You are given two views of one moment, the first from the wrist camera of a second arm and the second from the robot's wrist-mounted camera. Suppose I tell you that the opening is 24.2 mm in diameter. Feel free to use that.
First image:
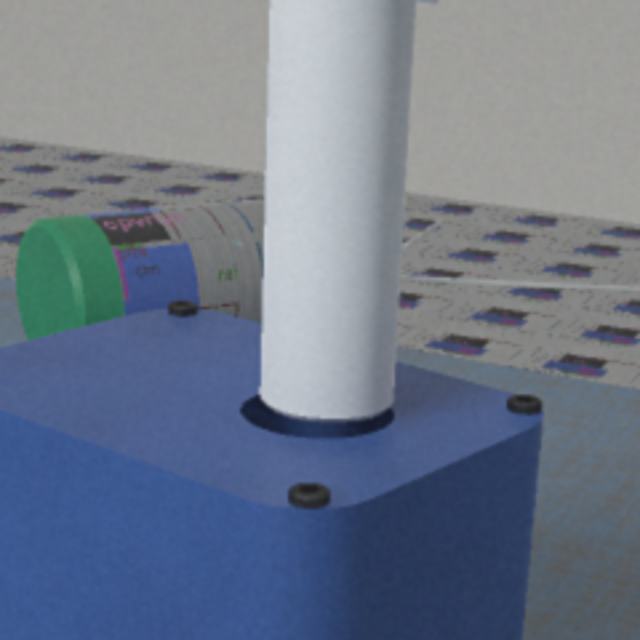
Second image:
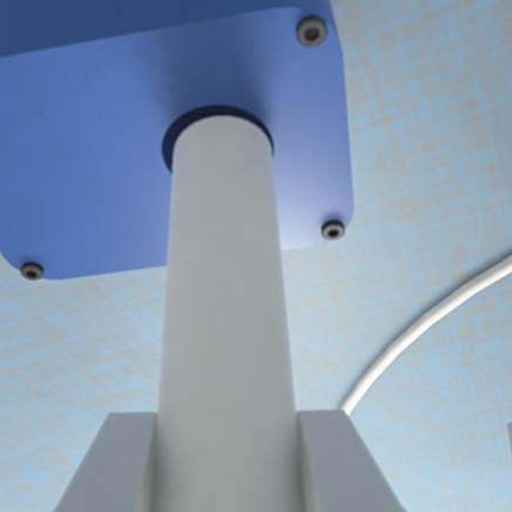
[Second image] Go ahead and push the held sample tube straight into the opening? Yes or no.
Yes. It's lined up and straight, so slide it straight in.
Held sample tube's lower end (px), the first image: (326, 402)
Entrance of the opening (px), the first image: (317, 411)
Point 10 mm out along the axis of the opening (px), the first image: (319, 350)
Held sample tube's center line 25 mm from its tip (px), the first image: (333, 244)
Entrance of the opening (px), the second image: (217, 151)
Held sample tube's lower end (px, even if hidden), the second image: (222, 153)
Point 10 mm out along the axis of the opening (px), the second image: (217, 182)
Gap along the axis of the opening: 1.7 mm
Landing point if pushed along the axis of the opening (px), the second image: (222, 148)
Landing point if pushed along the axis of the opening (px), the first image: (326, 412)
